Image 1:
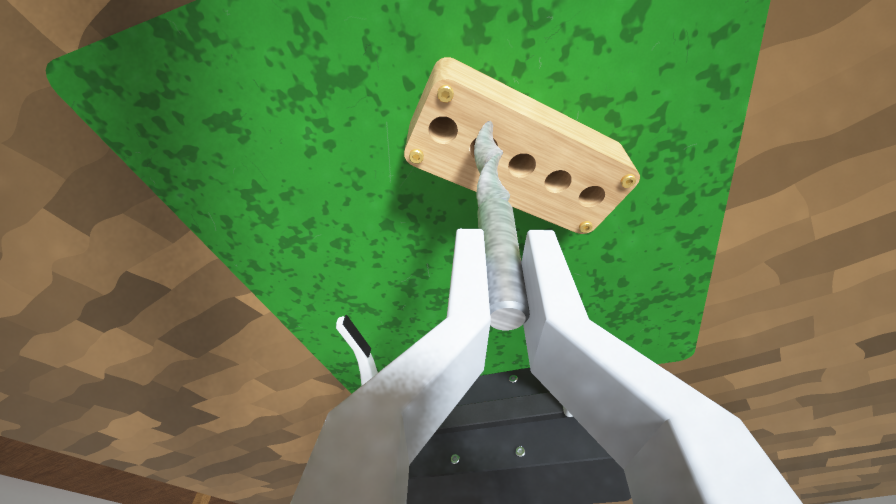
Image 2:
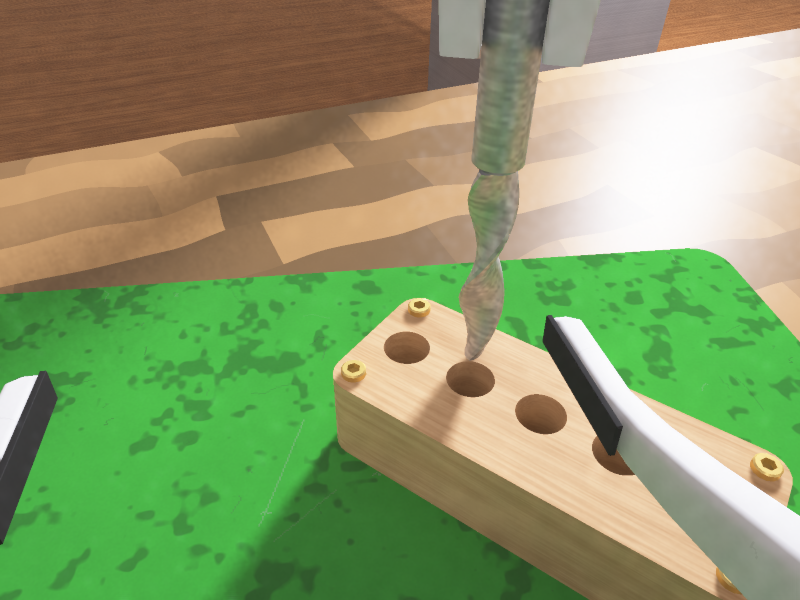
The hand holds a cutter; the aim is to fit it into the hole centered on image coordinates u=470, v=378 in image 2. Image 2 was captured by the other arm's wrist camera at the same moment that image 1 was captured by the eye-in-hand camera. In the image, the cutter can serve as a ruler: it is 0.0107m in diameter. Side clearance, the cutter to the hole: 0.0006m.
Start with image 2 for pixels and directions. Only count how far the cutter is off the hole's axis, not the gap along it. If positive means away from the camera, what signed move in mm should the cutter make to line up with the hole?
-8.5 mm
